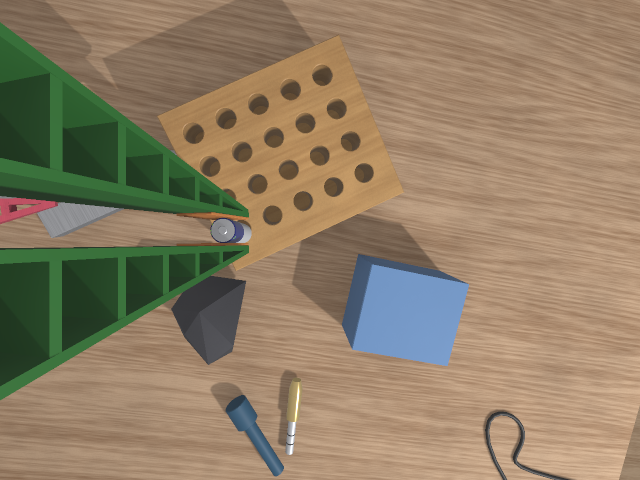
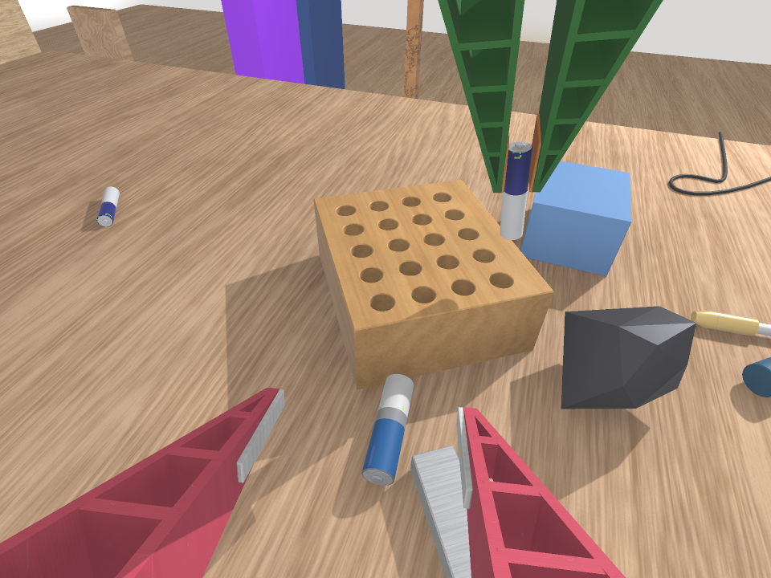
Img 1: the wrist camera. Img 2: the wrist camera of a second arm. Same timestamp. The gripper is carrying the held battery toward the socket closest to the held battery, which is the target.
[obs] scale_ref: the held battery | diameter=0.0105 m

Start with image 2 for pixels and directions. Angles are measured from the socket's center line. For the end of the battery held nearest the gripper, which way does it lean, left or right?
left
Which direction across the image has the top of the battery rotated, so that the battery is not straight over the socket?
Left
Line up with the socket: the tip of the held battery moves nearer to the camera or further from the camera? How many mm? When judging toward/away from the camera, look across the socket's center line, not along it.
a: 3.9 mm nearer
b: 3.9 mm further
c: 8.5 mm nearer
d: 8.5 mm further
a
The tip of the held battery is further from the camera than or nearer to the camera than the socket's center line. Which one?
Further
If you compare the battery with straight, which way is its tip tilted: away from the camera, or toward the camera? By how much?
Away from the camera, 3 degrees
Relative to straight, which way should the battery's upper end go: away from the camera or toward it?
Its upper end should go away from the camera.
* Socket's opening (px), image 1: (241, 229)
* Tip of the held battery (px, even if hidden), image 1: (241, 233)
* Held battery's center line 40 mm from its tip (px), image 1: (225, 230)
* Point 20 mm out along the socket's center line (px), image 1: (236, 232)
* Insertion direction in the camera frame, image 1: [-0.09, -0.11, 0.99]
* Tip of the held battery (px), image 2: (511, 234)
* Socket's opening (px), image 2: (501, 279)
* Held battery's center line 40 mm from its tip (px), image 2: (518, 155)
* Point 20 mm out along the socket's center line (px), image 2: (509, 248)
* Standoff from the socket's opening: 25.5 mm
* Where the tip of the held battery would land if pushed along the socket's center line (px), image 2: (501, 275)
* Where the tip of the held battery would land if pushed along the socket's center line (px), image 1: (247, 229)
